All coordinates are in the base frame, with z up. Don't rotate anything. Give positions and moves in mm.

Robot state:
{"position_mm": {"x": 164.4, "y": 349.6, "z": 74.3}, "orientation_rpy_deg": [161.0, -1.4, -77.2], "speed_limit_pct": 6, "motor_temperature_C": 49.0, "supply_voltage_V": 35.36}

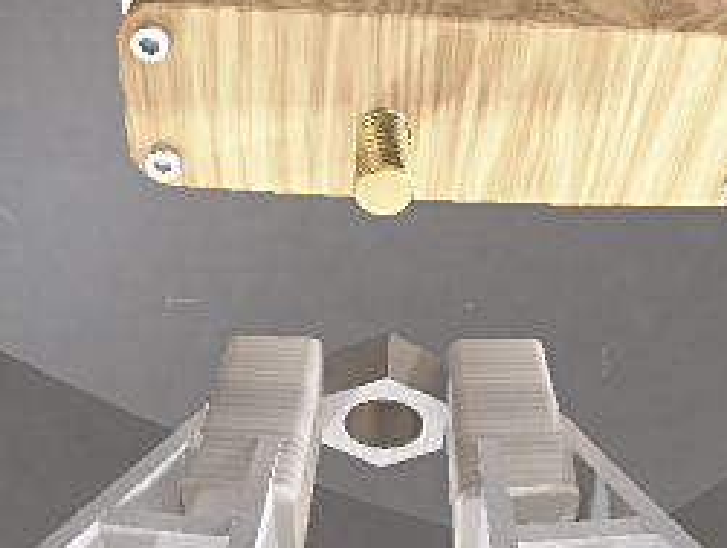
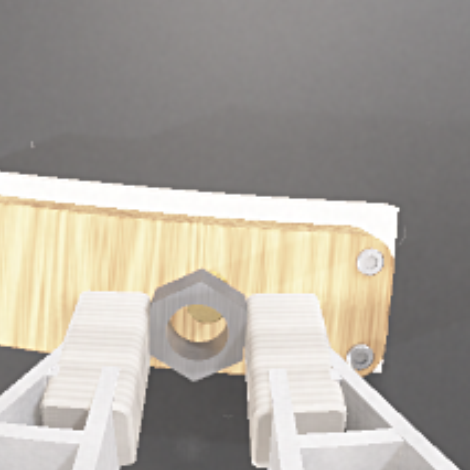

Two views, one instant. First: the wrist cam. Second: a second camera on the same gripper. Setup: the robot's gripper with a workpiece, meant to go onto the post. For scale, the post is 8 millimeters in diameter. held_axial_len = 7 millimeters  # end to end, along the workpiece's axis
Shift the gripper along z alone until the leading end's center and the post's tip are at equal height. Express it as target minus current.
{"x": 0.0, "y": 0.0, "z": -26.4}
